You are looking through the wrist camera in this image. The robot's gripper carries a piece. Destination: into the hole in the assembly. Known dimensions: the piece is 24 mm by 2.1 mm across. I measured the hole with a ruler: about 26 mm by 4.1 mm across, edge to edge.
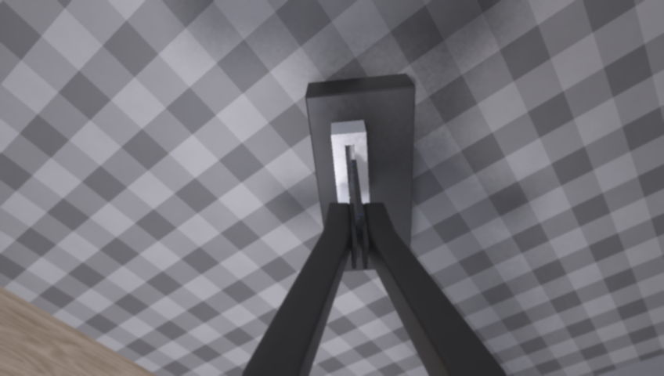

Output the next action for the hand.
Tilt the piece's back end 10 deg to the near side, pivoting on its leading end. Roll it 6 deg counterclockwise, as seen from its back end. Move the piece 2.0 mm to the near side. Then slide it straight in.
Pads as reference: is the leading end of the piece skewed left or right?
Left
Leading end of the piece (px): [352, 181]
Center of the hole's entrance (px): [351, 171]
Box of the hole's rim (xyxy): [344, 144, 357, 196]
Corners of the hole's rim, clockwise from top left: [344, 145], [354, 144], [357, 195], [348, 196]
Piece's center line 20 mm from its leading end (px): [356, 214]
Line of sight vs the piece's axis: 40 deg
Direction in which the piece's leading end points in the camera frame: [-0.03, -0.66, 0.75]
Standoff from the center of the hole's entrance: 5.3 mm
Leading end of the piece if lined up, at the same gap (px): [352, 177]
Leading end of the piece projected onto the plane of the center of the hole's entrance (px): [352, 175]
